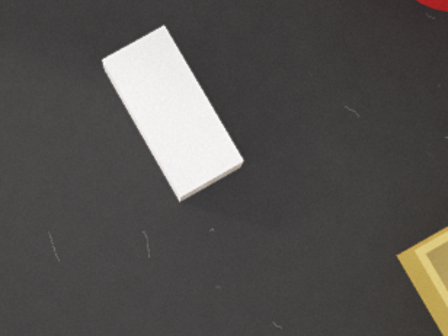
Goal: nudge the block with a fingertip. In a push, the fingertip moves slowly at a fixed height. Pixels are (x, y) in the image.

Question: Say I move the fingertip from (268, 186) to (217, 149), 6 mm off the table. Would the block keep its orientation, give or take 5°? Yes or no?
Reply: Yes
